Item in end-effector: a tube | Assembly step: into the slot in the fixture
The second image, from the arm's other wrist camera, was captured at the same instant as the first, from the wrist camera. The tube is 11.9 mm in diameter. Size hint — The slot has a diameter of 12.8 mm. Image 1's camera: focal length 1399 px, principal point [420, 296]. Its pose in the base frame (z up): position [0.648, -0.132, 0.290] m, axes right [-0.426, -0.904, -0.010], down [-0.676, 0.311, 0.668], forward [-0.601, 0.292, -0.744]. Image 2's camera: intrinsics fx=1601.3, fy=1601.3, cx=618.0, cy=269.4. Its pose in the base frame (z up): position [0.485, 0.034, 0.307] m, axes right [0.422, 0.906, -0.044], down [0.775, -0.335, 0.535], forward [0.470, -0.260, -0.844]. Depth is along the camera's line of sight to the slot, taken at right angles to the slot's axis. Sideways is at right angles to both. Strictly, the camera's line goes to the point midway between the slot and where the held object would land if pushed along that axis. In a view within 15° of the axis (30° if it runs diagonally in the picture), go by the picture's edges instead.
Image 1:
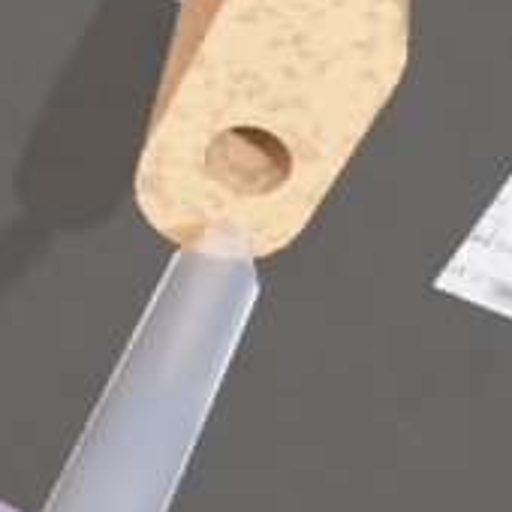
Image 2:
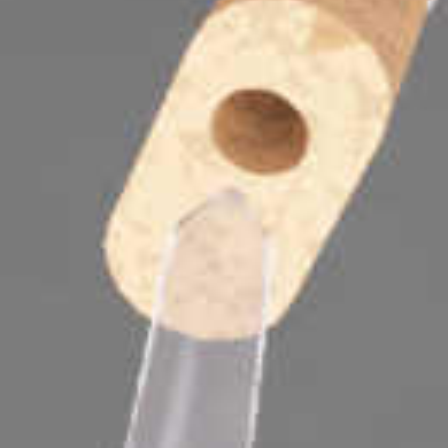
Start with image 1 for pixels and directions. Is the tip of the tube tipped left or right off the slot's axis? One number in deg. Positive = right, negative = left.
+9
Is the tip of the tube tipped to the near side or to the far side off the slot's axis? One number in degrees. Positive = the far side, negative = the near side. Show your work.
If it were straight, the tube would be seen about 40° from end-on
It's seen about 38° from end-on
Its tail end leans 40 - 38 = 2° to the near side, so its tip points to the far side
So: +2
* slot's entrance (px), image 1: [248, 161]
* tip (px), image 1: [234, 233]
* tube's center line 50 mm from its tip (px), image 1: [115, 490]
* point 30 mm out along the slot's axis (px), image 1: [225, 299]
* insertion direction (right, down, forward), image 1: [0.01, -0.67, 0.74]
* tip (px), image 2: [229, 196]
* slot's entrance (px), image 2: [260, 132]
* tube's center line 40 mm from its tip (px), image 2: [193, 422]
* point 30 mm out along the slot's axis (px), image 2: [198, 255]
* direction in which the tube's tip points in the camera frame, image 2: [-0.10, -0.60, 0.79]
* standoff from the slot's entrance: 16.6 mm
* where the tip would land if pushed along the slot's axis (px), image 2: [261, 132]
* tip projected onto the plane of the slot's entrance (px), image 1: [247, 161]
